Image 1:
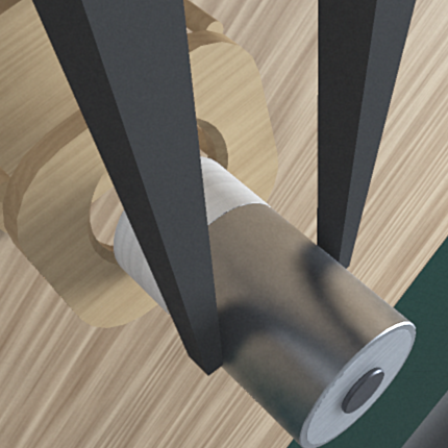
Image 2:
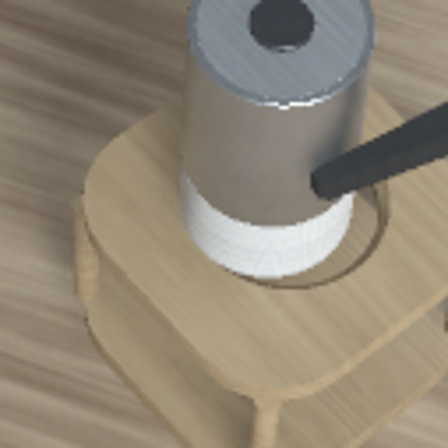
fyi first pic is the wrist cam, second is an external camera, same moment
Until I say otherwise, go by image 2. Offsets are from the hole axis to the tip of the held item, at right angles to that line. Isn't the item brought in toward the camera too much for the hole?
Yes

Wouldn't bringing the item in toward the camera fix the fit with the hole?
No

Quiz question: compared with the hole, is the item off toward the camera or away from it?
Toward it

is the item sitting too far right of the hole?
no
